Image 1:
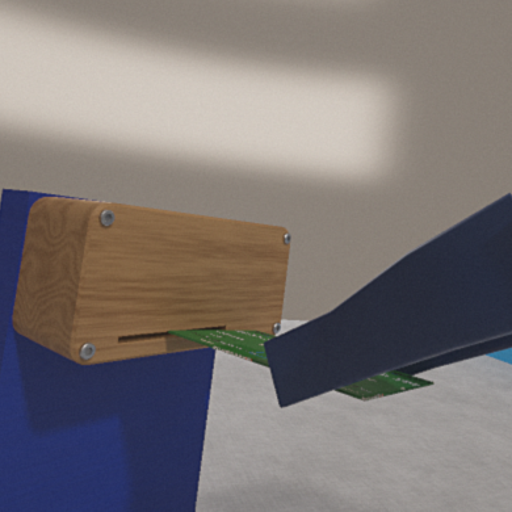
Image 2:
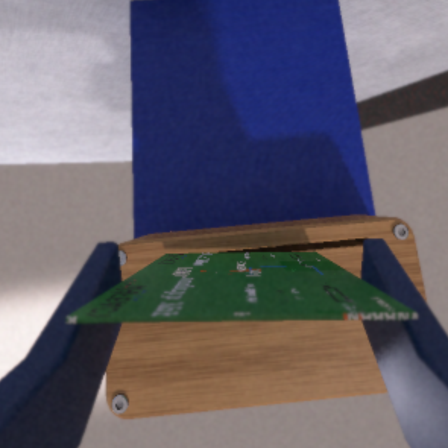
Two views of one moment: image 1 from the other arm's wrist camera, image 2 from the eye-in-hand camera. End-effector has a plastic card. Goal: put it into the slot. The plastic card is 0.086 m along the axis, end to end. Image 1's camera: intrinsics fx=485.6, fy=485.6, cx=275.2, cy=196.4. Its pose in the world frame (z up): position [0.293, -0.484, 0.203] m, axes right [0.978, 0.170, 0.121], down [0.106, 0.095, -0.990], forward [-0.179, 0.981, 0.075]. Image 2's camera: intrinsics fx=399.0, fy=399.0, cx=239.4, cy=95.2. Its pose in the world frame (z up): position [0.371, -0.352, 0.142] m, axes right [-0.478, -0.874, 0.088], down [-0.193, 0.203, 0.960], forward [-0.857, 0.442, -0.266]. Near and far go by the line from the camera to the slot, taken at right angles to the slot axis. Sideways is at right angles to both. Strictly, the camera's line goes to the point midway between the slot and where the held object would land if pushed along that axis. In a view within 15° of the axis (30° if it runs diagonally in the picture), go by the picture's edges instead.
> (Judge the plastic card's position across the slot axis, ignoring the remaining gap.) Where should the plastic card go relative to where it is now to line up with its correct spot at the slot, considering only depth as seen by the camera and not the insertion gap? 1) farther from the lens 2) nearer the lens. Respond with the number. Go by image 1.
2
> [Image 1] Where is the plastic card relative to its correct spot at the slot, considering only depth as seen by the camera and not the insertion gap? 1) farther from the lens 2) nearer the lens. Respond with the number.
1
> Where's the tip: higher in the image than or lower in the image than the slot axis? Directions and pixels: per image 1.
Higher
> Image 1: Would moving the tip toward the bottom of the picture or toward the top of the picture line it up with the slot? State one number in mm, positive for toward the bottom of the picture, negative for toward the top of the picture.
5.7
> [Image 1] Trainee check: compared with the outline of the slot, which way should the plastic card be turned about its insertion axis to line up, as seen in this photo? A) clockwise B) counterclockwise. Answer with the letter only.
B
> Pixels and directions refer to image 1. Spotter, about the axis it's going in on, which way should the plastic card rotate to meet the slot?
Counterclockwise
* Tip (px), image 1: (216, 331)
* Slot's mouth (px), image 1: (178, 333)
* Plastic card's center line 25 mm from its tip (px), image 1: (260, 345)
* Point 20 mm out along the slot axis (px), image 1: (213, 345)
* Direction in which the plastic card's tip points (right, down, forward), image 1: [-0.78, -0.05, 0.63]
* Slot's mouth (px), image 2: (293, 248)
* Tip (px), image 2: (241, 253)
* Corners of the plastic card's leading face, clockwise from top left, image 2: (170, 253), (311, 251), (312, 254), (170, 256)
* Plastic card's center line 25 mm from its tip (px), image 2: (241, 263)
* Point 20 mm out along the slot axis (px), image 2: (301, 254)
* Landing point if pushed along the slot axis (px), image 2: (241, 253)
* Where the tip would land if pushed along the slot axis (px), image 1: (212, 330)
